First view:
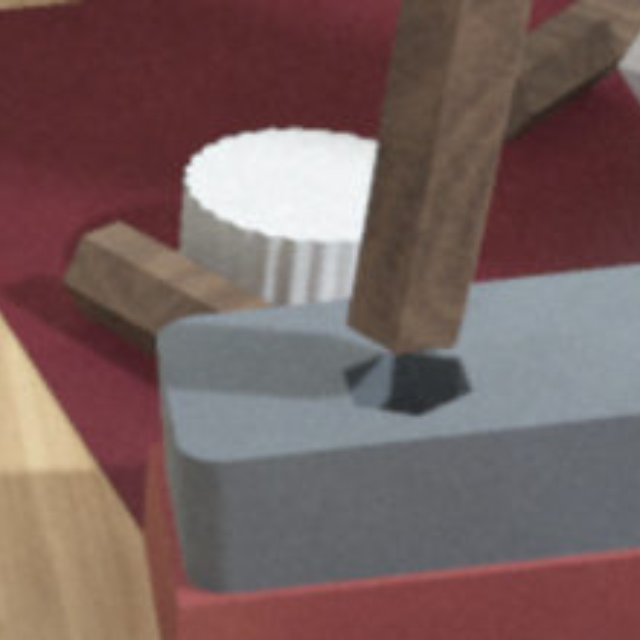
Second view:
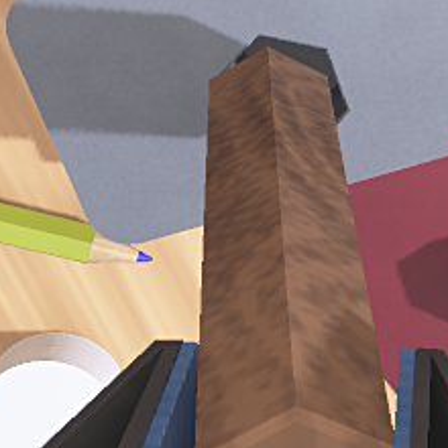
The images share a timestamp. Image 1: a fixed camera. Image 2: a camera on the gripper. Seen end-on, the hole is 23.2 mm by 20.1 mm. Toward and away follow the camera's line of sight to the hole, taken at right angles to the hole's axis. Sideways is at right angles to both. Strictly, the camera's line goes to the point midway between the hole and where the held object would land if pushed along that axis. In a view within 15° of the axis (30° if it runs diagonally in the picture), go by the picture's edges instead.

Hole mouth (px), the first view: [406, 380]
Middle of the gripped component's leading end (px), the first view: [404, 322]
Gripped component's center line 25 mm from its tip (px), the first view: [429, 196]
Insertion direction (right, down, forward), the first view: [0.10, 0.76, 0.64]
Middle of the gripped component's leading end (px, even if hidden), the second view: [269, 106]
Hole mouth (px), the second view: [281, 96]
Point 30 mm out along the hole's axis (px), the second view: [255, 164]
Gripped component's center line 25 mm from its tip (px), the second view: [273, 173]
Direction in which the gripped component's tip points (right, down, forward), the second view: [-0.13, -0.37, 0.92]
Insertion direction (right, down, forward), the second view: [0.04, -0.33, 0.94]
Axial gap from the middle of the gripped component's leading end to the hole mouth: 10.2 mm
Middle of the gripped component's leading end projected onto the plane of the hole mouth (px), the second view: [277, 86]
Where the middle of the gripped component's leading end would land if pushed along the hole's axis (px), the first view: [404, 374]
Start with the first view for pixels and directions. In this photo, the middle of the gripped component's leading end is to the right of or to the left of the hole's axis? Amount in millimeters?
Left, 0.3 mm
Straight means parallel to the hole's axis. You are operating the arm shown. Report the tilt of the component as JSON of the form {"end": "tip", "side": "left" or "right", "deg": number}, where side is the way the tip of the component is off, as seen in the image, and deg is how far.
{"end": "tip", "side": "left", "deg": 9}
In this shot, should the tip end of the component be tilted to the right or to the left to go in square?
It should be tilted to the right.
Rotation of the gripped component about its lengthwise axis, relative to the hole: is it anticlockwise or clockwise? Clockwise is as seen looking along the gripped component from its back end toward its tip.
Clockwise
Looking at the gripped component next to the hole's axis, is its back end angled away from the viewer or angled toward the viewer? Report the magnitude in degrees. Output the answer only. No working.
Toward, 4 degrees
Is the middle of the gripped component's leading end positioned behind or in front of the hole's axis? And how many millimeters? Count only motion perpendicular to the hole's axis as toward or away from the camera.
Behind, 2.0 mm
